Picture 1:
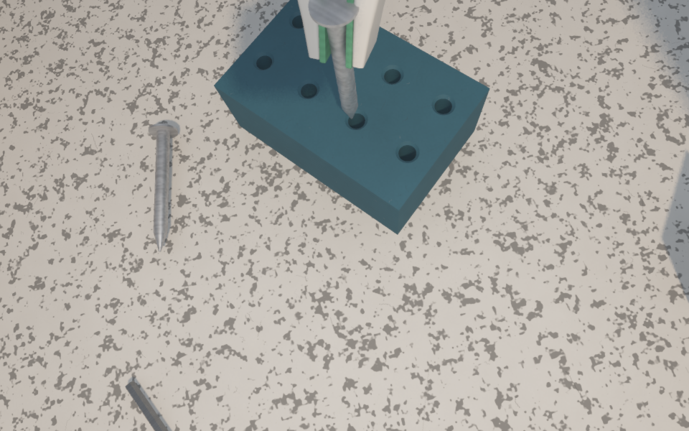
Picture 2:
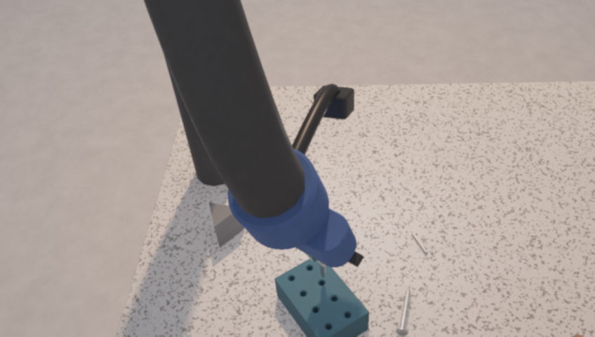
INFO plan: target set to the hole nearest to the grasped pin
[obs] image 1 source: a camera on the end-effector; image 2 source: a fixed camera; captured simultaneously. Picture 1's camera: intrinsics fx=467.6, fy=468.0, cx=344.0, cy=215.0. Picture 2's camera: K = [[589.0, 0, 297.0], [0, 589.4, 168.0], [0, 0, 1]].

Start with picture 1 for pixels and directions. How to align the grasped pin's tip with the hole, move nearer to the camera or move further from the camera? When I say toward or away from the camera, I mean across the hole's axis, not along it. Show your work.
Picture 1: lower end at (351,117), hole at (356,119)
Picture 2: lower end at (323,277), hole at (321,282)
Let g be the gap along the axis, d the offset away from picture 1's camera, and s the offset to the right in picture 1
s ≈ -1.6 mm
In picture 1 it looks 0.9 mm out along the axis: 0.48 g + 0.88 d + 0.01 s = 0.9
In picture 2 it looks 5.1 mm out along the axis: 0.56 g - 0.8 d + 0.2 s = 5.1
Solving: g = 6.3 mm, d = -2.4 mm
Answer: further

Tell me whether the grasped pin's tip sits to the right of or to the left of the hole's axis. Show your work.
Lower end at (351,117), hole at (356,119)
Gap along the axis ≈ 6.3 mm
Pushed straight in, it lands at (352,125)
Its miss has a component of 4.3 px to the left
Scale that way ≈ 2.61 px/mm
Offset = 4.3 / 2.61 = 1.6 mm
Answer: left

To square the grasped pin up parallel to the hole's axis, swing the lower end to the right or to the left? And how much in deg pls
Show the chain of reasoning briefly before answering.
Lower end at (351,117)
50 mm back along its center line: (337,26)
If it were straight, that would be at (336,26)
The difference has a component of 0.7 px to the right
At about 3.74 px/mm, that's 0.7 / 3.74 = 0.2 mm
Its top leans asin(0.2 / 50) = 0° that way
Answer: 0 degrees
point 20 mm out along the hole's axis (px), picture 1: (352,91)
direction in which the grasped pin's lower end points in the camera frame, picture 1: [0.09, 0.29, 0.95]
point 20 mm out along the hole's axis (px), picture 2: (321,271)
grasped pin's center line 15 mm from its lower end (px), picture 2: (322,269)
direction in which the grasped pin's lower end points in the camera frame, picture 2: [0.07, 0.70, 0.71]
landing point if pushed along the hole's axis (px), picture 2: (323,281)

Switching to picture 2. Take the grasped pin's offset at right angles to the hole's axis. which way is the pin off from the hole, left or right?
right

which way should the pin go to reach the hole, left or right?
left
